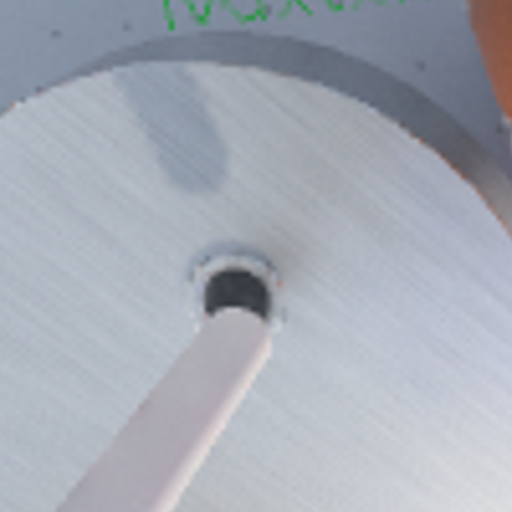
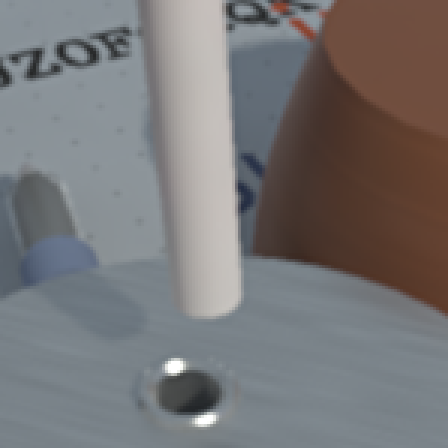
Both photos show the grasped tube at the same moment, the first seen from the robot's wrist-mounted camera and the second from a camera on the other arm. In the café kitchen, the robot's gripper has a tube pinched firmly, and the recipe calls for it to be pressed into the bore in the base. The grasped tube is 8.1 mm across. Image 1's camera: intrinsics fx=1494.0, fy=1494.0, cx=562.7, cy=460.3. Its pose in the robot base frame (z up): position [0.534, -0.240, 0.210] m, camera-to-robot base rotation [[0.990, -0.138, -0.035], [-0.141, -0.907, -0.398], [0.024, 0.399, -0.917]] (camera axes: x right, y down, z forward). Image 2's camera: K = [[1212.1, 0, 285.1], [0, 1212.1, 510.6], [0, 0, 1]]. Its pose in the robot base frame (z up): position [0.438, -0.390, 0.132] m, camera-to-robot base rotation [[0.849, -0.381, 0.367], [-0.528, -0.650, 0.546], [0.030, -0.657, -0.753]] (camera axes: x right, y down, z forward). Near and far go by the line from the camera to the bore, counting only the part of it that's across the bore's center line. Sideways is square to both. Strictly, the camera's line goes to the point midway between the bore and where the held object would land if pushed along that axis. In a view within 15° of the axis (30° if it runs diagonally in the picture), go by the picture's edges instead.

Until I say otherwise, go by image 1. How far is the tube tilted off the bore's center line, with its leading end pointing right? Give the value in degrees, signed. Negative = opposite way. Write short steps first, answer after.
Leading end at (236, 340)
30 mm back along its center line: (166, 438)
If it were straight, that would be at (183, 438)
The difference has a component of 14.4 px left
At about 10.34 px/mm, that's 14.4 / 10.34 = 1.4 mm
Its tail end leans asin(1.4 / 30) = 3° that way, so its leading end points right
Final answer: 3
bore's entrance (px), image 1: (235, 302)
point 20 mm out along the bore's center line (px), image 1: (204, 355)
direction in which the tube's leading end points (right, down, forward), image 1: [0.03, -0.40, 0.92]
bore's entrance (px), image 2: (188, 387)
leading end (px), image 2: (206, 294)
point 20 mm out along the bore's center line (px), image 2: (182, 256)
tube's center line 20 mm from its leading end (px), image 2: (193, 145)
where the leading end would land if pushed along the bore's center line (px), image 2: (208, 383)
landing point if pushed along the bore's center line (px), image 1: (256, 304)
